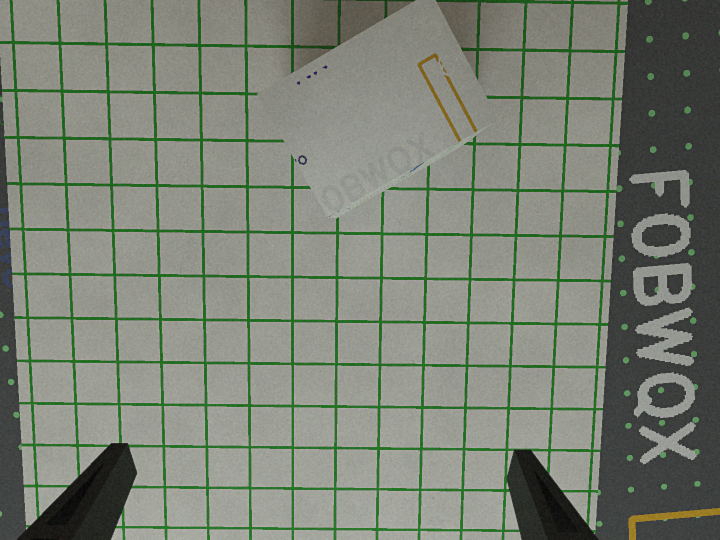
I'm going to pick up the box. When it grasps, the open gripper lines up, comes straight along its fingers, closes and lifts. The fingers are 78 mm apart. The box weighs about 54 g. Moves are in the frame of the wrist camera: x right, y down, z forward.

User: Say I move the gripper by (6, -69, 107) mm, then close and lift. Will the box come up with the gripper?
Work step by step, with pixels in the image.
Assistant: Open fingertips: (263, 197) and (449, 201)
Their height above the table: 29 mm
Way in: clear.
The fingers overlap it by 27 mm from their tips.
They meet a corner or a slope.
That's too steep for friction to hold.
Answer: No.

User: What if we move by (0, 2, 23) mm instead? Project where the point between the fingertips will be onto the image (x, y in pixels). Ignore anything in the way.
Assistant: (328, 435)

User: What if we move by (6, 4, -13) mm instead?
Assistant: (350, 510)

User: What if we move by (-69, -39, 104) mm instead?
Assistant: (175, 271)

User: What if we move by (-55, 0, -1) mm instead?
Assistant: (51, 463)

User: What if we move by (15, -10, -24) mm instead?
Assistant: (407, 455)

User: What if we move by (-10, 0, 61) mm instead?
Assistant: (304, 390)

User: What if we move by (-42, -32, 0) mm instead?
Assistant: (116, 304)
